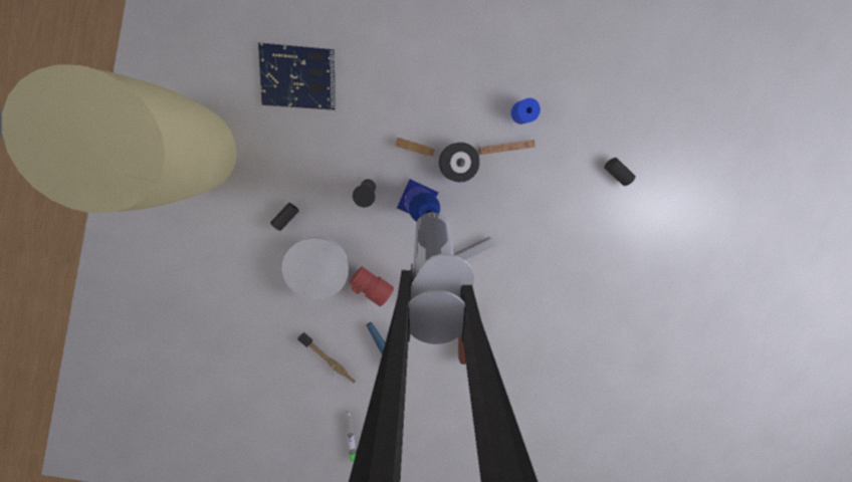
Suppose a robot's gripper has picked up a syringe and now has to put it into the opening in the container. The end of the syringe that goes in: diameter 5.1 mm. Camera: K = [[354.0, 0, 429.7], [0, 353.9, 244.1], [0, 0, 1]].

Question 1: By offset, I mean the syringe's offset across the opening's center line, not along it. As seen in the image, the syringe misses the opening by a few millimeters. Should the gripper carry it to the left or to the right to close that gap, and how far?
To the right, 4 mm

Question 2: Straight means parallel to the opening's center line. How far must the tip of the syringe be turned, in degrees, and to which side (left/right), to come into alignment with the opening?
7 degrees, left

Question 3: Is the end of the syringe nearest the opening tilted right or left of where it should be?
right

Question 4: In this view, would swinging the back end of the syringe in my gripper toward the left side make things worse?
Yes

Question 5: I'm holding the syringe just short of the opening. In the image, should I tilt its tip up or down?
Down

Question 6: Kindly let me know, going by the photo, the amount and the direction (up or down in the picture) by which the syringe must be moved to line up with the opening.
Down, 7 mm

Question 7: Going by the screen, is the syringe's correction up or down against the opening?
The correction is down on the screen.

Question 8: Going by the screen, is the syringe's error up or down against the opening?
The error is up on the screen.
